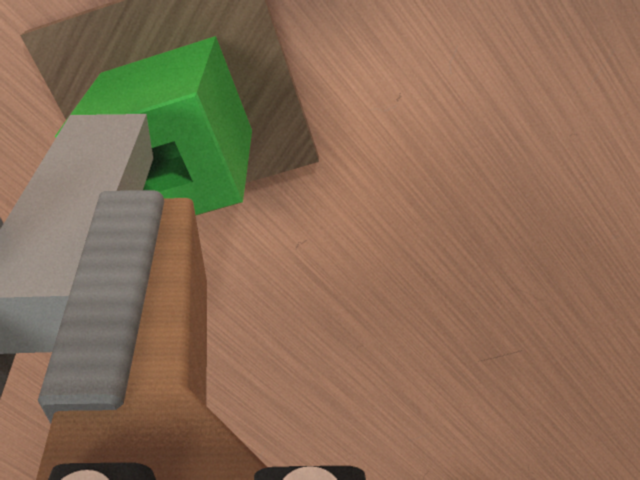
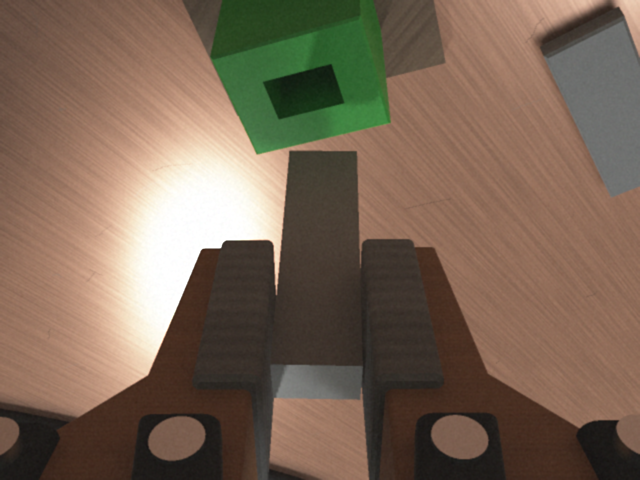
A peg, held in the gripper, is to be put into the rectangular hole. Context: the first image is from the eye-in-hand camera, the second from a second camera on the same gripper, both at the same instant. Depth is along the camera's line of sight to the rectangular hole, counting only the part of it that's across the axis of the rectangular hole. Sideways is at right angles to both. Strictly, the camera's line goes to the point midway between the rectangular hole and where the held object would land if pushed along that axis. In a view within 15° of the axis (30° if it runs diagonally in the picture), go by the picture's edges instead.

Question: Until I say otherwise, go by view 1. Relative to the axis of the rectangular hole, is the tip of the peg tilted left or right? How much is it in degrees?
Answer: left, 2 degrees
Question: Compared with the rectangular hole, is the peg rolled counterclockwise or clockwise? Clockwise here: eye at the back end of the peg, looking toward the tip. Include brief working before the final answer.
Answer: Across its tip, its midline runs from (74, 137) to (149, 136)
Matched to the rectangular hole, that would run from (78, 147) to (146, 126)
So it's rolled about 17° clockwise
So: clockwise
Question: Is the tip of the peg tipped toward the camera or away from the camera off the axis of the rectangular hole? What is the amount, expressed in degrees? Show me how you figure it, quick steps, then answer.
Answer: If it were straight, the peg would be seen about 28° from end-on
It's seen about 29° from end-on
Its back end leans 29 - 28 = 1° away from the camera, so its tip points toward the camera
So: toward, 1 degree
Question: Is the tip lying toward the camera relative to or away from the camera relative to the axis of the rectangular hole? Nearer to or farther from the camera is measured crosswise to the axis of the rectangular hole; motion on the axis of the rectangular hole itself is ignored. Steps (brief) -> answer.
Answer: View 1: tip at (112, 137), rectangular hole at (151, 171)
View 2: tip at (323, 168), rectangular hole at (304, 92)
Let g be the gap along the axis, d the offset away from view 1's camera, and s the offset to the right in view 1
s ≈ -7.1 mm
In view 1 it looks -2.5 mm out along the axis: 0.49 g + 0.87 d + 0.06 s = -2.5
In view 2 it looks 11.4 mm out along the axis: 0.56 g - 0.74 d - 0.37 s = 11.4
Solving: g = 7.2 mm, d = -6.4 mm
So: toward
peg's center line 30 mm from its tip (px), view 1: (54, 264)
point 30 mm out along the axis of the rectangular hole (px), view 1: (107, 285)
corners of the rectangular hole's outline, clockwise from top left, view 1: (108, 160), (174, 141), (193, 181), (129, 200)
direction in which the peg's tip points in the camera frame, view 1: [-0.05, -0.57, 0.82]
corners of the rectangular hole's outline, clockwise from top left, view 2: (262, 81), (331, 63), (344, 103), (278, 119)
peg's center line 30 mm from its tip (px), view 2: (318, 318)
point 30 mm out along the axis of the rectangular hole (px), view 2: (298, 232)
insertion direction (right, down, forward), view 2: [0.01, -0.73, 0.69]
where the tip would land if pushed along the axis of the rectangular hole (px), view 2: (323, 139)
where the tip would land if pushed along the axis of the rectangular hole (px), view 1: (123, 117)
